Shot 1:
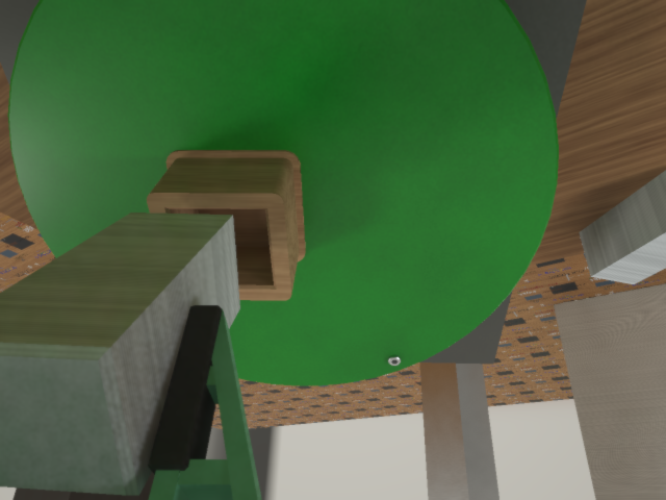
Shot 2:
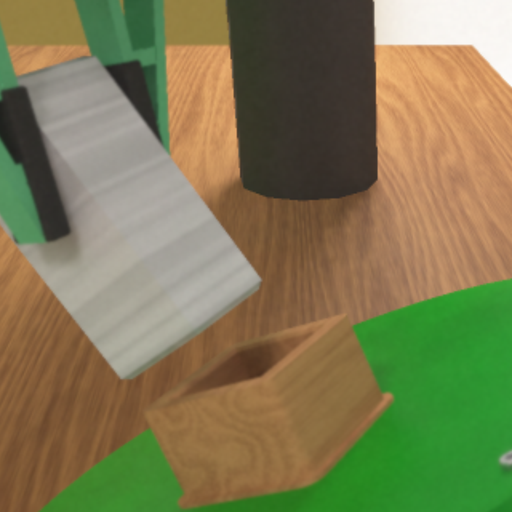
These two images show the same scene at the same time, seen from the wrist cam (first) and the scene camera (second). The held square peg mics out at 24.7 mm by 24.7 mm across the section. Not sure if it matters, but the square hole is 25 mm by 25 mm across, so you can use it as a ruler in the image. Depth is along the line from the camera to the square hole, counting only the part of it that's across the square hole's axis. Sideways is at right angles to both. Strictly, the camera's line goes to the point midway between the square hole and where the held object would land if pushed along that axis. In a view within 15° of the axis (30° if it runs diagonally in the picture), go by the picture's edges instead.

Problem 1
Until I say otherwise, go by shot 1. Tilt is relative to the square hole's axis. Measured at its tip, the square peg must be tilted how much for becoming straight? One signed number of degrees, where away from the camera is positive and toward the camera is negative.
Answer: -11.3°
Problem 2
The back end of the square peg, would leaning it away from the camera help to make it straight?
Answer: Yes
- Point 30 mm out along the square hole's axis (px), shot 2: (186, 233)
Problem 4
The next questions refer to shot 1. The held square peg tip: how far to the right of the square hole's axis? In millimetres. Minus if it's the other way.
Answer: -6.9
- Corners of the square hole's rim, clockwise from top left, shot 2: (169, 398), (236, 348), (321, 325), (260, 375)
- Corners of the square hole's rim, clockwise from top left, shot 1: (168, 210), (264, 210), (273, 287), (186, 285)
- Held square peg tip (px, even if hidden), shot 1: (189, 260)
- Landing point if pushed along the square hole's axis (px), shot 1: (200, 237)
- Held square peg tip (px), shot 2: (196, 333)
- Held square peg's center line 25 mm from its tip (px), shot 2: (121, 235)
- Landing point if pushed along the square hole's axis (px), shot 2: (217, 376)
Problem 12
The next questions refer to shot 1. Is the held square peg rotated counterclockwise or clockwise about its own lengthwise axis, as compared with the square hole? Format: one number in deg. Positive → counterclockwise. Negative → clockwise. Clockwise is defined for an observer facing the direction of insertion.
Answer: -0.3
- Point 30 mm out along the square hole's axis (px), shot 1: (191, 329)
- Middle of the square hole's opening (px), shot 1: (223, 250)
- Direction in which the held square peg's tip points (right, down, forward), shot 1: [0.08, -0.36, 0.93]
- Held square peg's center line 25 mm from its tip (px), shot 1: (144, 307)
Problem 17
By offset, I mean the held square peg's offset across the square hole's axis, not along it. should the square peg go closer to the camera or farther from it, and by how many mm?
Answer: farther from the camera, 1.2 mm
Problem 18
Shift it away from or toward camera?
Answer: Away
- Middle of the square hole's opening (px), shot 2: (247, 361)
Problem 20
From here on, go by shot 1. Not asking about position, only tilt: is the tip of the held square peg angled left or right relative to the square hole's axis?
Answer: Right
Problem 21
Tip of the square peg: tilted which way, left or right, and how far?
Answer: 7.9° to the right
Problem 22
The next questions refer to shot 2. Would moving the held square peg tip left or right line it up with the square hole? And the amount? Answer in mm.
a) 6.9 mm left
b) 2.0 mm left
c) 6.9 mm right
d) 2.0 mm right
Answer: c
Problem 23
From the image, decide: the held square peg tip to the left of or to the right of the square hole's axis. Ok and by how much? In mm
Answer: Left, 6.9 mm
